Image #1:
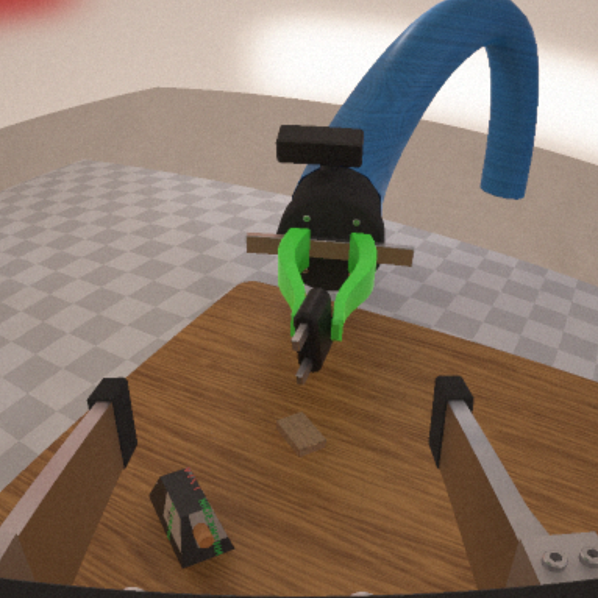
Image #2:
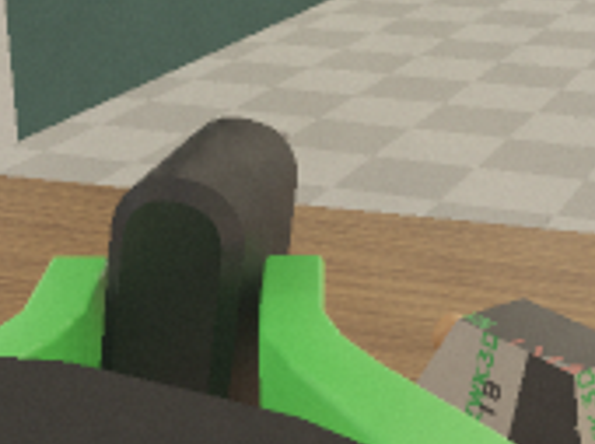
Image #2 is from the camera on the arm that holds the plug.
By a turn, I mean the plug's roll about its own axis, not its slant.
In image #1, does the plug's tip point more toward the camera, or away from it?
toward
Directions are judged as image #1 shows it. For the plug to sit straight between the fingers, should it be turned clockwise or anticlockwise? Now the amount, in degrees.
clockwise, 7°
